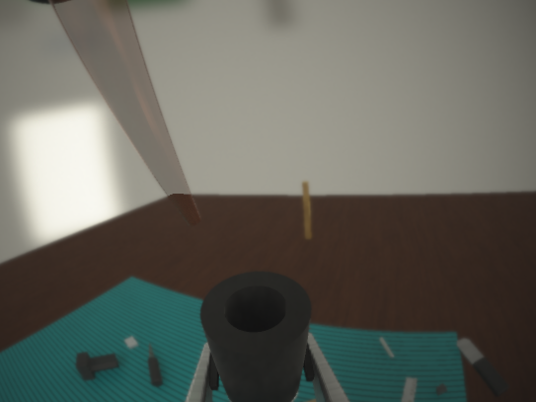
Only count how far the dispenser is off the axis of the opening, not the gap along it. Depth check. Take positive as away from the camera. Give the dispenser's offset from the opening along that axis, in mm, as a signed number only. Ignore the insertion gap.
-5
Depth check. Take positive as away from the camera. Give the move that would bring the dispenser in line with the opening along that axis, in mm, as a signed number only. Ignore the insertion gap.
+5
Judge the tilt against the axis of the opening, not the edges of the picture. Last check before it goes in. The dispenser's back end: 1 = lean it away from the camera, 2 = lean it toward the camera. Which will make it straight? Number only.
1
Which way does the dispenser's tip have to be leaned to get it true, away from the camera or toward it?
Toward
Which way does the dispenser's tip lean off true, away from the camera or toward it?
Away
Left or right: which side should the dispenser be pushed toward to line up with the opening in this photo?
right
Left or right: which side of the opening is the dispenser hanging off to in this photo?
left
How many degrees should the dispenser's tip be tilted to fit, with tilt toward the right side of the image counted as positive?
-15.8°
